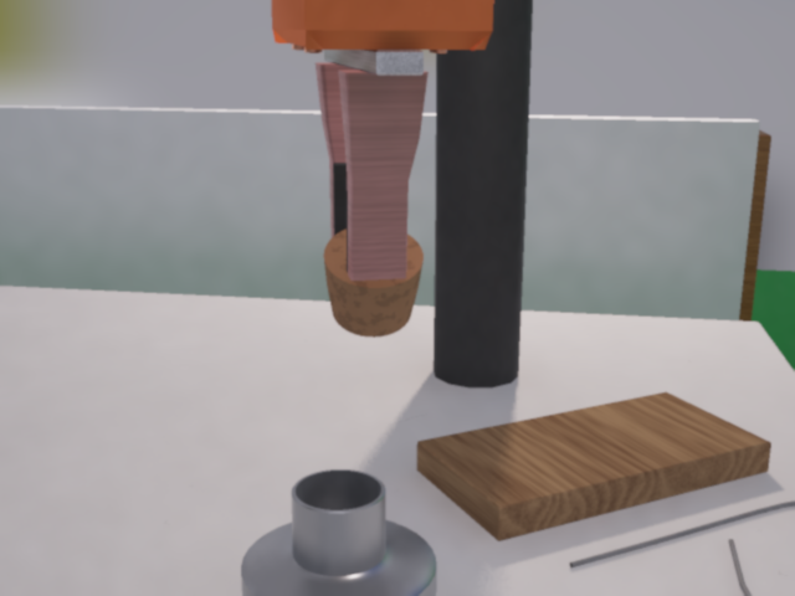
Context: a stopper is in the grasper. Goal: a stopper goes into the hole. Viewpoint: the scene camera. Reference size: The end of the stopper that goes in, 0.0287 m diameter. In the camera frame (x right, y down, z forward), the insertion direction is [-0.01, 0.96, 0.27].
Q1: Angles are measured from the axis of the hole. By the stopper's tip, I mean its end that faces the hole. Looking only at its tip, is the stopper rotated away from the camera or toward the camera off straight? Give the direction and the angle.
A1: Away from the camera, 26°

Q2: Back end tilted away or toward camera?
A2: toward

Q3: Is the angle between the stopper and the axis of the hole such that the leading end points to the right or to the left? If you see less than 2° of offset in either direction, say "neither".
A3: neither

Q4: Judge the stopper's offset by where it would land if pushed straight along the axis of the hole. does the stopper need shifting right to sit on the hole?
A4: no

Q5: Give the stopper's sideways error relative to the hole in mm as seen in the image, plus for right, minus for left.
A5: +11.3 mm

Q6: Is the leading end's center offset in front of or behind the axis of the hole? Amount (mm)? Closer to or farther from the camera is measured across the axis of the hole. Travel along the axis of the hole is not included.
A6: in front, 3.8 mm

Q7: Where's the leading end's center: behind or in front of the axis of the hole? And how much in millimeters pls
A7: in front, 3.8 mm
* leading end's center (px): (371, 309)
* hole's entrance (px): (338, 489)
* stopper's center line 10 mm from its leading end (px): (372, 286)
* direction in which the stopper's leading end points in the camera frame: [-0.04, 0.74, 0.67]
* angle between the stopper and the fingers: 26°
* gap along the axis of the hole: 65.3 mm
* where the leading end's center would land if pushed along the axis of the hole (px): (371, 494)
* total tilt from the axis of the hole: 26°
